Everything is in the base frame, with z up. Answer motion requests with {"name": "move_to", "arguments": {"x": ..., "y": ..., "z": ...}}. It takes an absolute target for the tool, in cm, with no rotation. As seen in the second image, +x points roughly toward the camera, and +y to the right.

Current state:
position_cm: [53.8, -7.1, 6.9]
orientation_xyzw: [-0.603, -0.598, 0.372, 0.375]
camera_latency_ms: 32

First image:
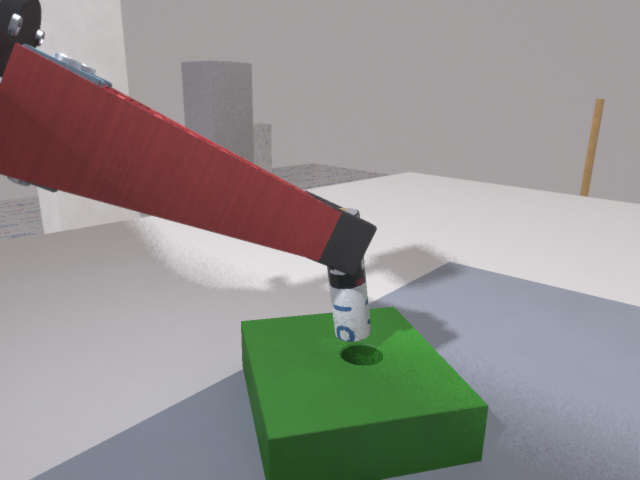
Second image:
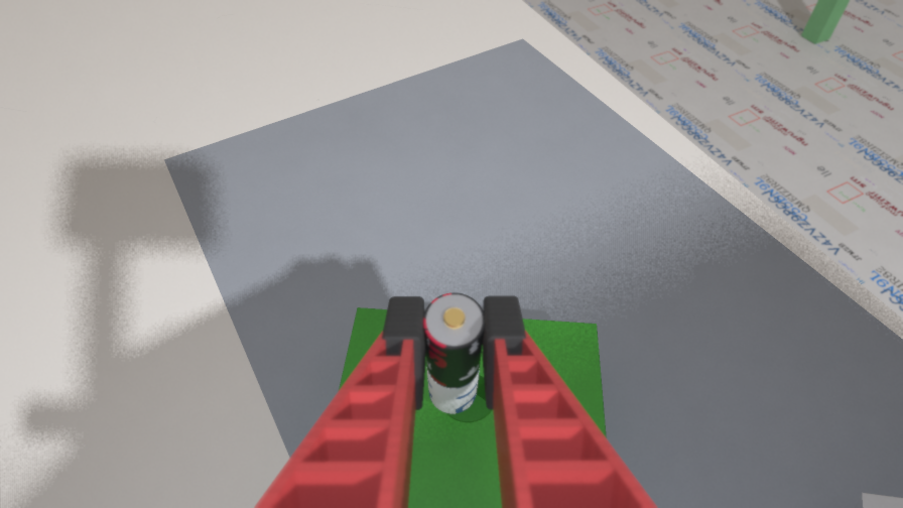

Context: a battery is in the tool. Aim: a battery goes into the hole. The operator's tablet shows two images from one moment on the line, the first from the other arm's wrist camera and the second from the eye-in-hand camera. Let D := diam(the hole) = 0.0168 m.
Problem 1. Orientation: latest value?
[-0.603, -0.598, 0.372, 0.375]
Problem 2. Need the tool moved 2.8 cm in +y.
{"name": "move_to", "arguments": {"x": 53.8, "y": -4.3, "z": 6.9}}
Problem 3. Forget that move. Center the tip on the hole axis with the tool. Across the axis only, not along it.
{"name": "move_to", "arguments": {"x": 53.6, "y": -6.6, "z": 6.9}}
